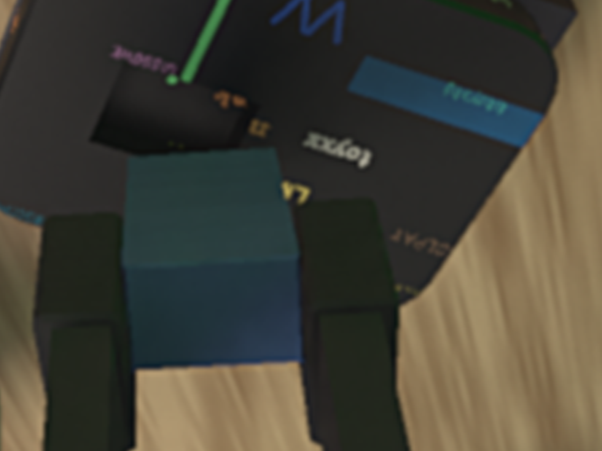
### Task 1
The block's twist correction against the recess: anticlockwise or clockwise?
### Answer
The twist correction is clockwise.
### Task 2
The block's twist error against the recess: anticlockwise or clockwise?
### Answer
The twist error is anticlockwise.
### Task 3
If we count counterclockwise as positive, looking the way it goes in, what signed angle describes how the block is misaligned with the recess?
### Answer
26°
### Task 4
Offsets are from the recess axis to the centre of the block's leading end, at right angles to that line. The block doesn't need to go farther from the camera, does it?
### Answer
No, it doesn't.
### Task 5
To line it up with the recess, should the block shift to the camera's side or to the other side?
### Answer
the camera's side
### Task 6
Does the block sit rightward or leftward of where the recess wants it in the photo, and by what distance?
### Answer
Rightward, 3.2 mm
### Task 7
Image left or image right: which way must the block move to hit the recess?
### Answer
Image left
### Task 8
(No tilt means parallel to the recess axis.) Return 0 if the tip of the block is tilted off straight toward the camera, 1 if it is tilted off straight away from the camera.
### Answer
1
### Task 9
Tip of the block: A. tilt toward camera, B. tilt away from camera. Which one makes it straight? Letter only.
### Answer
A
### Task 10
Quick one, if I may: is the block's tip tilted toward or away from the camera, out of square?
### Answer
Away
